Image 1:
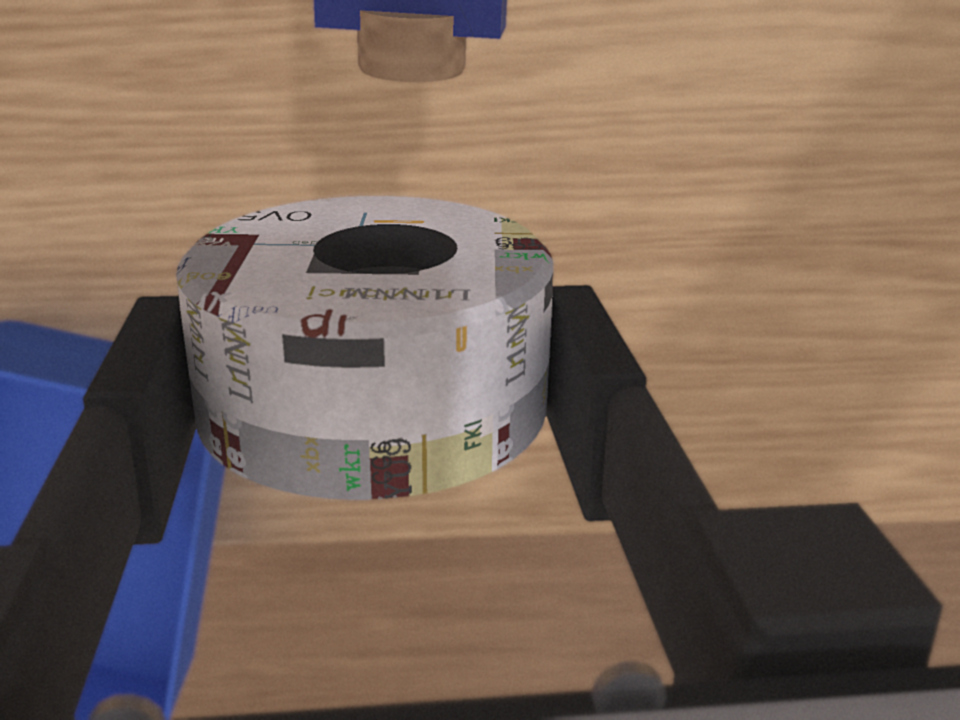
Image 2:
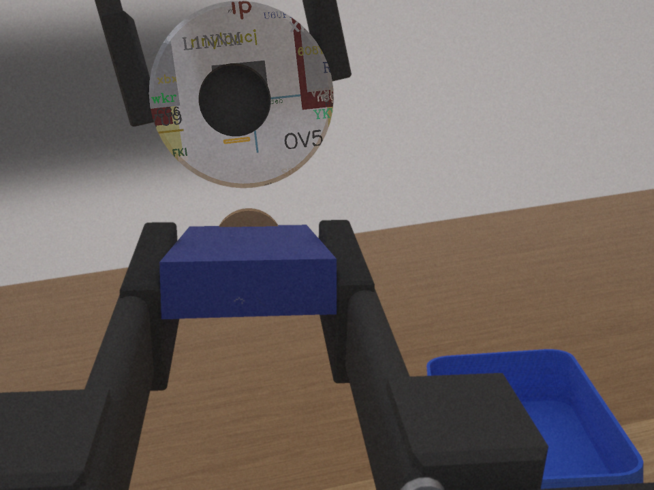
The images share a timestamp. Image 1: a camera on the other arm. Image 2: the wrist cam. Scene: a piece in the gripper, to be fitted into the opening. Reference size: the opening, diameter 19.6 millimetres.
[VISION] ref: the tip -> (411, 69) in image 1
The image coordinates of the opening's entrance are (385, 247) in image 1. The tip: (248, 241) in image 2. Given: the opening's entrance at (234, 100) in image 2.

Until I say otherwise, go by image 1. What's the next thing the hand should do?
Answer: Tilt the piece's rear end 3° to the far side, pivoting on its tip. Move the piece 4.4 mm left and 36.2 mm to the near side. Then push it straight in.

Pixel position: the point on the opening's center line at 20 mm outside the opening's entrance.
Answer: (381, 99)

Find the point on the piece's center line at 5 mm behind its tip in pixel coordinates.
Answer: (412, 37)

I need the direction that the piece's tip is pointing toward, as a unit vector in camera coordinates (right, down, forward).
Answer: [-0.04, 0.87, 0.49]

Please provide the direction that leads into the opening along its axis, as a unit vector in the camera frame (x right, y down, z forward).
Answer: [-0.01, 0.89, 0.45]

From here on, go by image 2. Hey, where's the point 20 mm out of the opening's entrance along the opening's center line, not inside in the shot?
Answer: (235, 96)

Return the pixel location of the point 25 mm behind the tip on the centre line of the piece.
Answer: (249, 254)

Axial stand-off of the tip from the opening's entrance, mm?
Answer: 16.8 mm

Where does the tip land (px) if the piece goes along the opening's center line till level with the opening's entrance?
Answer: (247, 231)

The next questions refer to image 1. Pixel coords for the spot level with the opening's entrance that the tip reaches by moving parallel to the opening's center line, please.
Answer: (413, 171)

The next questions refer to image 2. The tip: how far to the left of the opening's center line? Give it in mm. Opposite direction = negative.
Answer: -2.6

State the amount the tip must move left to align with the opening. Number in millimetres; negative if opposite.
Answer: 2.6

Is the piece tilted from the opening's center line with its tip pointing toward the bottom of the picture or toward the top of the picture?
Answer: Down
